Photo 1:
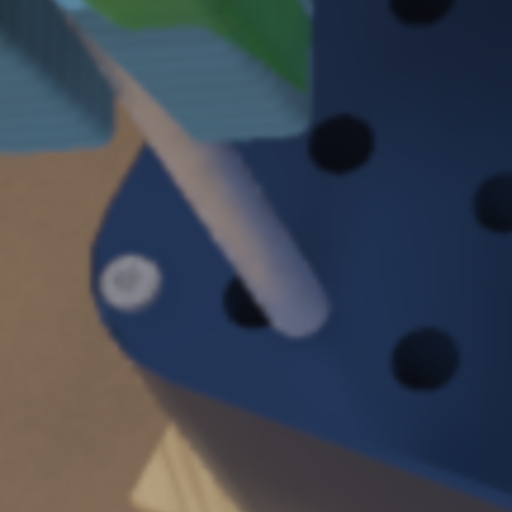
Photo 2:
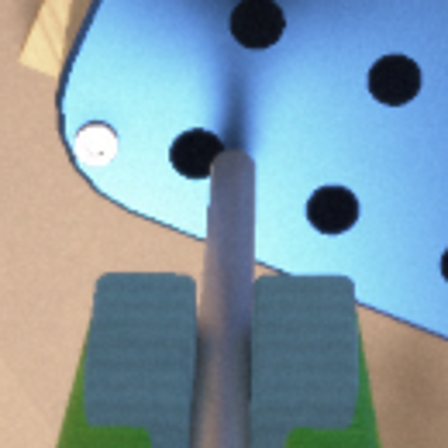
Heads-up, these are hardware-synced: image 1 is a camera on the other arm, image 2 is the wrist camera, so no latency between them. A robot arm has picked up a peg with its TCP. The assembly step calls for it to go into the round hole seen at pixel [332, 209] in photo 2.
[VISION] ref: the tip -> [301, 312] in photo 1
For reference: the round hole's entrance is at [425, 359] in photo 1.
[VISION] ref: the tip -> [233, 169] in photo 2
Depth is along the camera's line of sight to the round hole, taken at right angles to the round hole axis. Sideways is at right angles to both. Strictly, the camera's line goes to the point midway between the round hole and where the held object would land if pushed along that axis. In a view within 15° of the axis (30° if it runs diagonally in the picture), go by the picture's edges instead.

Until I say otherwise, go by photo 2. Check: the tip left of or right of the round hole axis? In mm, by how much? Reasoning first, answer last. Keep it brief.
Tip at [233, 169], round hole at [332, 209]
Gap along the axis ≈ 0.2 mm
Pushed straight in, it lands at [233, 168]
Its miss has a component of 93.6 px left
Scale that way ≈ 11.04 px/mm
Offset = 93.6 / 11.04 = 8.5 mm
Answer: Left, 8.5 mm
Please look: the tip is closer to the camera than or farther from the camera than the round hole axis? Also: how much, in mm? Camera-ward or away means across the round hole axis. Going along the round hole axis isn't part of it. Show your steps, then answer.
Photo 2: tip at [233, 169], round hole at [332, 209]
Photo 1: tip at [301, 312], round hole at [425, 359]
Let g be the gap along the axis, d the offset away from photo 2's camera, and s the offset to the right in photo 2
s ≈ -8.5 mm
In photo 2 it looks -4.9 mm out along the axis: 0.4 g + 0.92 d + 0.05 s = -4.9
In photo 1 it looks 6.7 mm out along the axis: 0.45 g - 0.85 d - 0.27 s = 6.7
Solving: g = 0.3 mm, d = -5.0 mm
Answer: Closer, 5.0 mm
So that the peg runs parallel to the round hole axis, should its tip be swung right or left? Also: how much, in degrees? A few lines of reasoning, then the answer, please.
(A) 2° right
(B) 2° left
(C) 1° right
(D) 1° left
Tip at [233, 169]
30 mm back along its center line: [226, 320]
If it were straight, that would be at [243, 319]
The difference has a component of 16.9 px left
At about 12.99 px/mm, that's 16.9 / 12.99 = 1.3 mm
Its rear end leans asin(1.3 / 30) = 2° that way, so its tip points right
Answer: B
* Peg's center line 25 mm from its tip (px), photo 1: [190, 141]
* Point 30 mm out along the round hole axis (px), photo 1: [329, 154]
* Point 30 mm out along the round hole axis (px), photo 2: [358, 365]
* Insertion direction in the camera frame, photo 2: [-0.02, -0.20, 0.98]
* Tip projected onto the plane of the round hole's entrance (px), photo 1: [302, 313]
